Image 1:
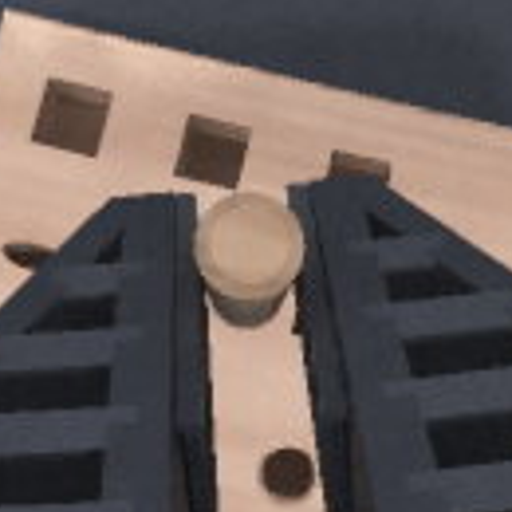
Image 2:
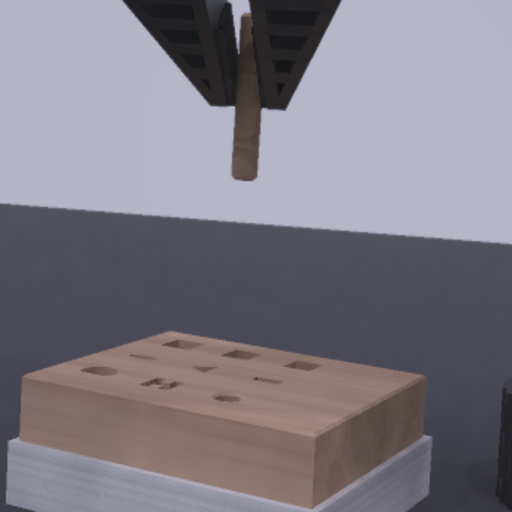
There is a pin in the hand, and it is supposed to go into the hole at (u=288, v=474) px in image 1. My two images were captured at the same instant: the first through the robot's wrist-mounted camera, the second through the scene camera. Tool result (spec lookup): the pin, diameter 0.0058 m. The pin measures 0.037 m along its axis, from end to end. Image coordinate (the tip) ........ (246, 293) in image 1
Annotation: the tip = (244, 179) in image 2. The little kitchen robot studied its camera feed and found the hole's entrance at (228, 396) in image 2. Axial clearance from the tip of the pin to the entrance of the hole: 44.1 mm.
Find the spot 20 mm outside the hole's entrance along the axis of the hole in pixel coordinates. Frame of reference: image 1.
(292, 485)
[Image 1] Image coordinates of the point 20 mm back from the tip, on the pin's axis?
(247, 271)
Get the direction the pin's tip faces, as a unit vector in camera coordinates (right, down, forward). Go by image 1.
[-0.05, 0.30, 0.95]
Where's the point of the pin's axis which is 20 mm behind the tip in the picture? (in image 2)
(249, 89)
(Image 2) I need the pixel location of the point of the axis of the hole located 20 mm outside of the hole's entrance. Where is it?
(233, 302)
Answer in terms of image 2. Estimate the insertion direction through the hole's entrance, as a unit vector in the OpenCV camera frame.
[-0.06, 1.00, 0.07]
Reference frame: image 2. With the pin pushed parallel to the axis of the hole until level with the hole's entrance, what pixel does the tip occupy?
(234, 376)
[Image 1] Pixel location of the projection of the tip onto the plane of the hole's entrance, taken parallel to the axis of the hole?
(250, 324)
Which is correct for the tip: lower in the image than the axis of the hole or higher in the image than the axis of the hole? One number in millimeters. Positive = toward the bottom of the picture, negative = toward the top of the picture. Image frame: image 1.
-16.7
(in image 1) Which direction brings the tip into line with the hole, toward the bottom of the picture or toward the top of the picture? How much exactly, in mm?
Down, 16.7 mm
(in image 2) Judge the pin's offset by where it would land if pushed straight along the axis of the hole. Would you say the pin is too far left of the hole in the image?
No
